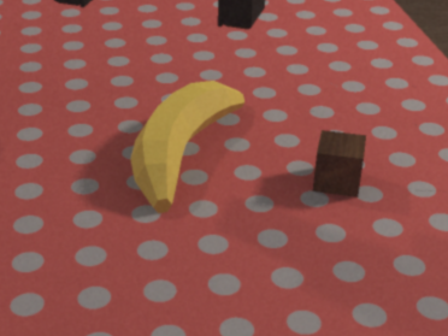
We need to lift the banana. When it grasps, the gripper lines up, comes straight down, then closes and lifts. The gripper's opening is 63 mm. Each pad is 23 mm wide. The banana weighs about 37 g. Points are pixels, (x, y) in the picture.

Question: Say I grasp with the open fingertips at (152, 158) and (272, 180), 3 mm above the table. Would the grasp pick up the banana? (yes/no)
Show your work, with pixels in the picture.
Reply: Way in: a finger hits the banana at (156, 114).
Answer: no
